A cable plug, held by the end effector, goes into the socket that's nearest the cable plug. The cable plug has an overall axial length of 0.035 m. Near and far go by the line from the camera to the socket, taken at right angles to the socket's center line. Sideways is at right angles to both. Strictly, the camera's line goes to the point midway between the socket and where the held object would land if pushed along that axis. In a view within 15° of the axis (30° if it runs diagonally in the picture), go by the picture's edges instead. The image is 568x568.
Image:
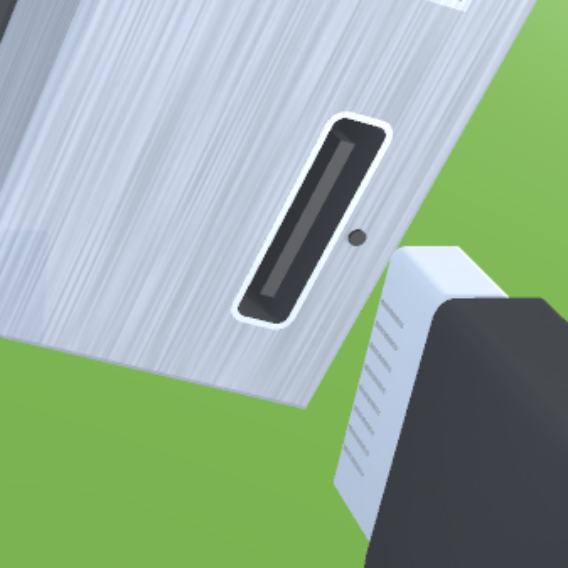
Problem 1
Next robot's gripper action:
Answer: Tilt the cable plug's rear end 2° right, pivoting on its leading end. Roll it 17° clockwise, as seen from its rear end. Shift the cable plug 0.33 cm right and 0.94 cm away from the camera. Then push it straight in.
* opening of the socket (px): [309, 224]
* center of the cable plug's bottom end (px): [393, 371]
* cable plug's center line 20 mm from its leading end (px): [533, 553]
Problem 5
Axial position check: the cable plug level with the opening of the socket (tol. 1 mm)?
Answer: no
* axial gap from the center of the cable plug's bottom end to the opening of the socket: 3.31 cm
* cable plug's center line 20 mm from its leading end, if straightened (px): [539, 545]
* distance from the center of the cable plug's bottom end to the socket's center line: 1.00 cm
